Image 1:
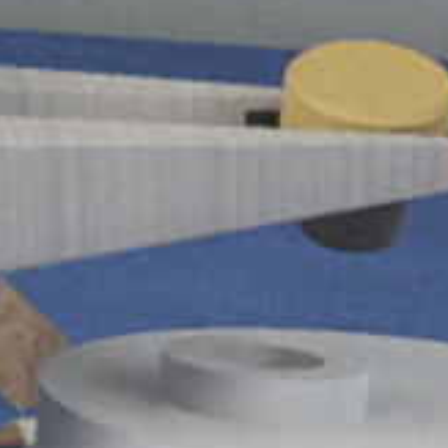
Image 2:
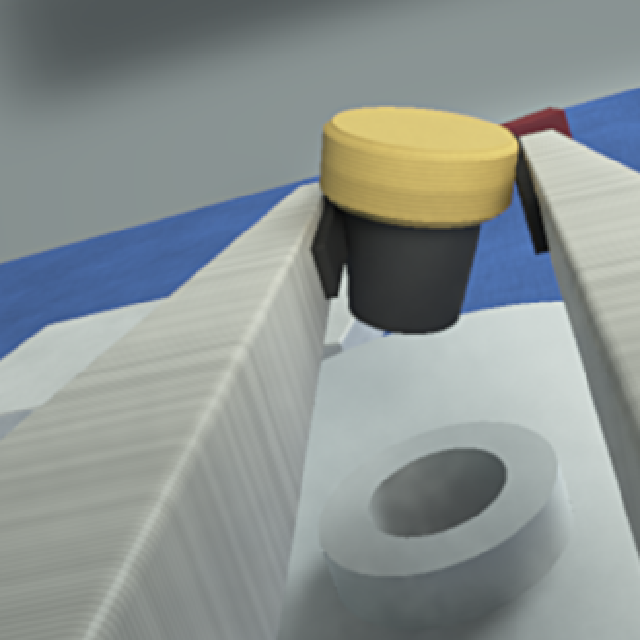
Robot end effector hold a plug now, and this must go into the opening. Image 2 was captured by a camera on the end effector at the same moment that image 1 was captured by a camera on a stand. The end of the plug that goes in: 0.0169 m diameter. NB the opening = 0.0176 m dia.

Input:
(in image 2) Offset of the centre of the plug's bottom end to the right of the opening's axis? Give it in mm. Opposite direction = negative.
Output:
2.9

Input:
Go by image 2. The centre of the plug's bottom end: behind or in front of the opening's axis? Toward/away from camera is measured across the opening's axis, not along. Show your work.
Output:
Image 2: lower end at (404, 309), opening at (437, 489)
Image 1: lower end at (347, 227), opening at (265, 356)
Let g be the gap along the axis, d the offset away from image 2's camera, and s the offset to the right in image 2
s ≈ 2.9 mm
In image 2 it looks 21.7 mm out along the axis: 0.86 g + 0.5 d - 0.01 s = 21.7
In image 1 it looks 9.8 mm across the axis (right is positive): 0.93 d + 0.38 s = 9.8
Solving: g = 19.8 mm, d = 9.4 mm
Final answer: behind

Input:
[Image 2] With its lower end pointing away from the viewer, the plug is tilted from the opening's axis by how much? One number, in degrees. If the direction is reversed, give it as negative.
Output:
6

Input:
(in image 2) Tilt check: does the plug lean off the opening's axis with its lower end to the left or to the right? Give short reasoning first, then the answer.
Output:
Lower end at (404, 309)
20 mm back along its center line: (419, 158)
If it were straight, that would be at (357, 162)
The difference has a component of 59.0 px to the right
At about 8.17 px/mm, that's 59.0 / 8.17 = 7.2 mm
Its upper end leans asin(7.2 / 20) = 21° that way, so its lower end points to the left
Final answer: left
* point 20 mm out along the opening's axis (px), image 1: (279, 219)
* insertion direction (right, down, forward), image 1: [-0.07, 0.96, 0.26]
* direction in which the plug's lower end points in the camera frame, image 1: [-0.06, 0.79, 0.61]
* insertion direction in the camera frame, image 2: [0.28, 0.94, 0.19]
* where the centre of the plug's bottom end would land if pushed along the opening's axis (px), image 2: (447, 445)
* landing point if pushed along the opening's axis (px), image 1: (333, 362)
